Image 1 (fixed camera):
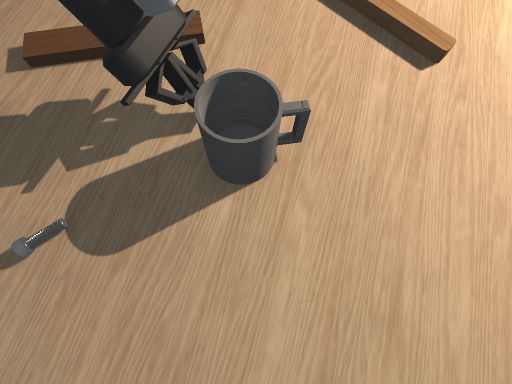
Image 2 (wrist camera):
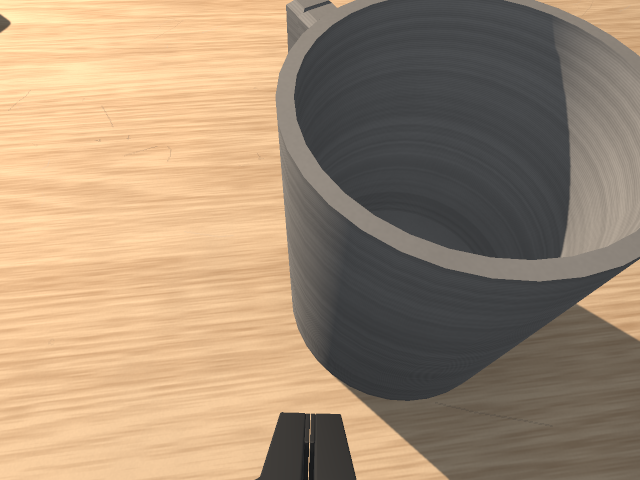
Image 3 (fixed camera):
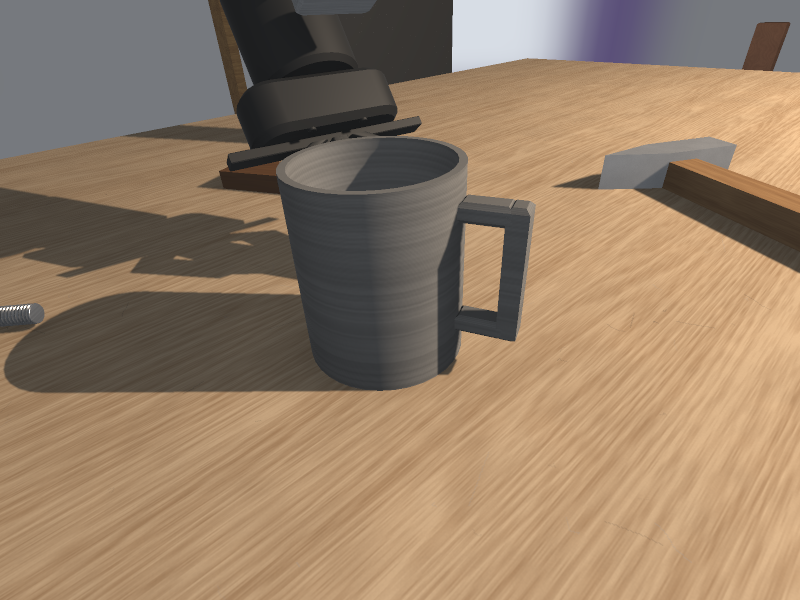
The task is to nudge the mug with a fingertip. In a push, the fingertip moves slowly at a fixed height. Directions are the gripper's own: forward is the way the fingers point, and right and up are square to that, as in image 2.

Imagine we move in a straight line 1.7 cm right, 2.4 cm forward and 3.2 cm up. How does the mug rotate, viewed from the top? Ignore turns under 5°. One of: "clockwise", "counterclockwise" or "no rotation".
no rotation
